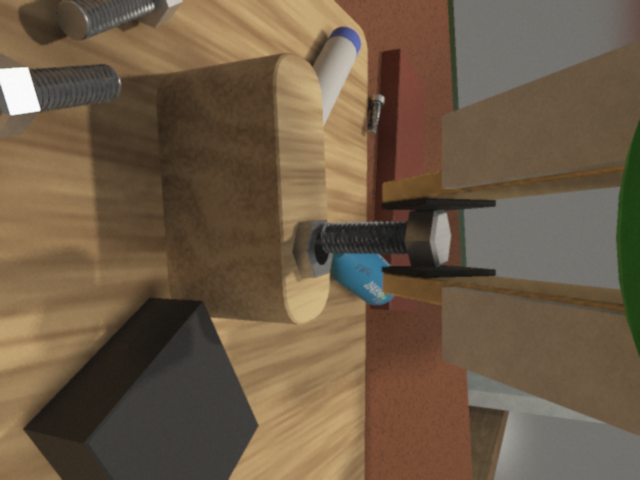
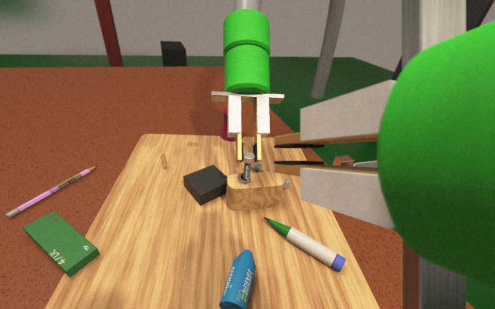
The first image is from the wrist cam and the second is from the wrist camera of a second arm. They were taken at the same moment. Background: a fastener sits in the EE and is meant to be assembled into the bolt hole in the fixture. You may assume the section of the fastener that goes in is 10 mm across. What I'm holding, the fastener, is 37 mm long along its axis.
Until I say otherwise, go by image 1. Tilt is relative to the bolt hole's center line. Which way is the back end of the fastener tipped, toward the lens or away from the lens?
Toward the lens
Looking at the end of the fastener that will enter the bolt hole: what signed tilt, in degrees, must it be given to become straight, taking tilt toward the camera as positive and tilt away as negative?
3°
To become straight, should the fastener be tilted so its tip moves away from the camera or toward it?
It should be tilted so its tip moves toward the camera.
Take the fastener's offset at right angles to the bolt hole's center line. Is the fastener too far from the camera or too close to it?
Too far from the camera, by 1 mm.
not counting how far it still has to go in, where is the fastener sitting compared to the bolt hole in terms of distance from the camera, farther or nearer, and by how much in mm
farther, 1 mm
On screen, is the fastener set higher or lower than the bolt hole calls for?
higher
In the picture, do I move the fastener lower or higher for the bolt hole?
Move it lower in the picture.
